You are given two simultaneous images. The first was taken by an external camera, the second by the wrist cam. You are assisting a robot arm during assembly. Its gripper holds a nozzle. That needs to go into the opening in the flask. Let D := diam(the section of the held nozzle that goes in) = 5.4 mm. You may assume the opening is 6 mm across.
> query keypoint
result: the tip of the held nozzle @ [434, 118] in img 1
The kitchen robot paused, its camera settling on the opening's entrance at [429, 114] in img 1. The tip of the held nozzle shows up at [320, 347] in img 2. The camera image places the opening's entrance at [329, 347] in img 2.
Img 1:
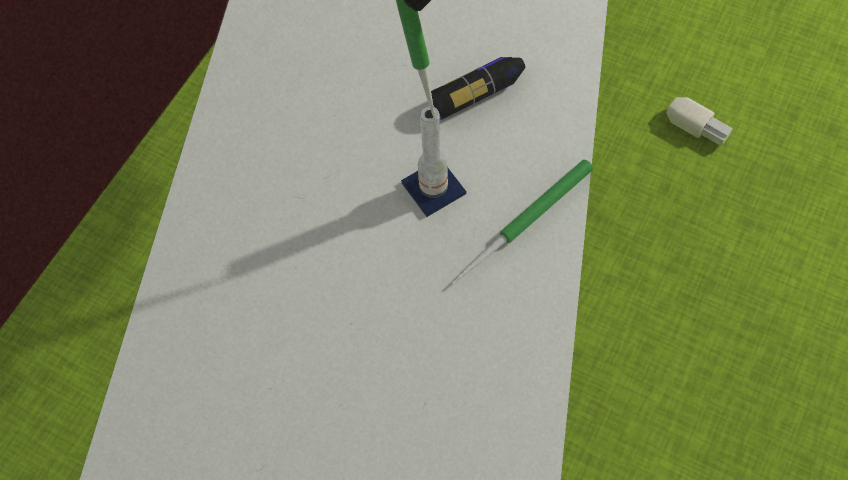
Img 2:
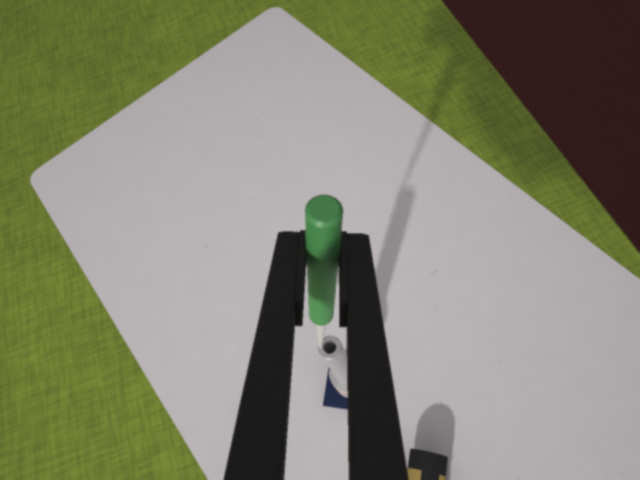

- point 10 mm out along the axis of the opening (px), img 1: [429, 104]
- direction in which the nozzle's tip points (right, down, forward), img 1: [0.17, 0.55, 0.82]
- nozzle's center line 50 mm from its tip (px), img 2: [321, 308]
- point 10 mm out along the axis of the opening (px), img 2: [326, 341]
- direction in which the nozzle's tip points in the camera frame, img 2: [-0.01, 0.47, 0.88]
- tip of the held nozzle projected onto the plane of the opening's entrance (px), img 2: [320, 347]
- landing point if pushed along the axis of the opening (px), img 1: [434, 119]

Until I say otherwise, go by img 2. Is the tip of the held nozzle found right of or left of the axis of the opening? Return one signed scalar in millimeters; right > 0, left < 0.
-4.3

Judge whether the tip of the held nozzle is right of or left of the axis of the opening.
left

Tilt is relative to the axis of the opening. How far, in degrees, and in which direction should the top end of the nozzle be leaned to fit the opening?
10° to the left

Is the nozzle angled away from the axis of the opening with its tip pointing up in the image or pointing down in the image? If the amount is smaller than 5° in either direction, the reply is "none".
none

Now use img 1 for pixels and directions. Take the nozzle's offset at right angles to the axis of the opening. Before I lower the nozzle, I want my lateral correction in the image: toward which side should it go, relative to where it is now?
The left.

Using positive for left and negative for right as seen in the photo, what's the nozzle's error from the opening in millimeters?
-2.7 mm
